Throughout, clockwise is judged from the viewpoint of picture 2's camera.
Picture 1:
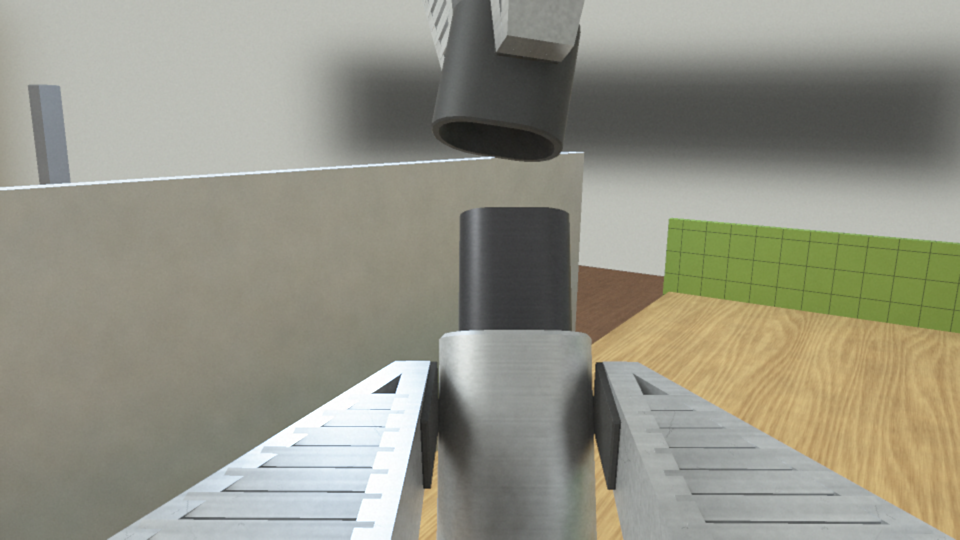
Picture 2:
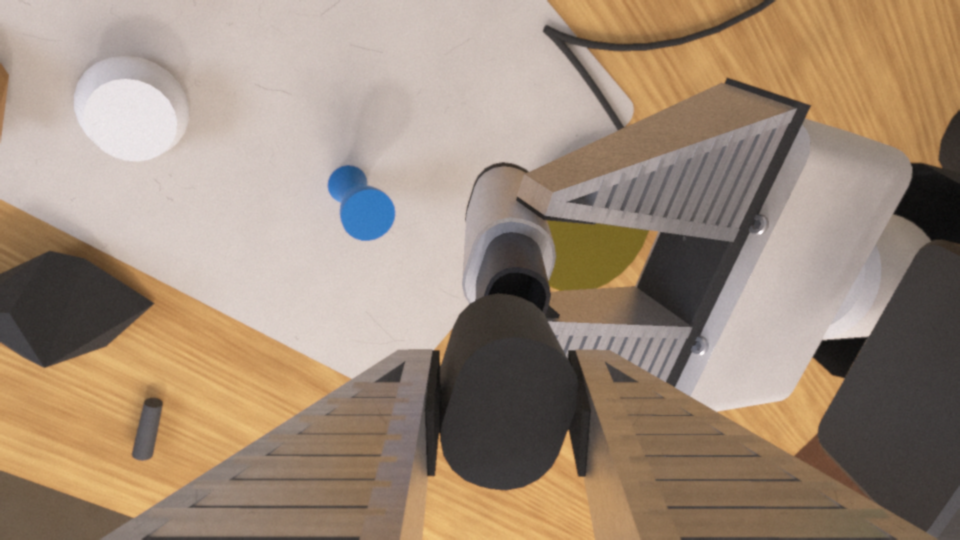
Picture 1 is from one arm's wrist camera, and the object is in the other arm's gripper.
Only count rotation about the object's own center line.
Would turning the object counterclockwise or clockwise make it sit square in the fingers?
Counterclockwise
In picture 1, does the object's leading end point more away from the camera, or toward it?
Toward
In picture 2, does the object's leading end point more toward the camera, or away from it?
Away
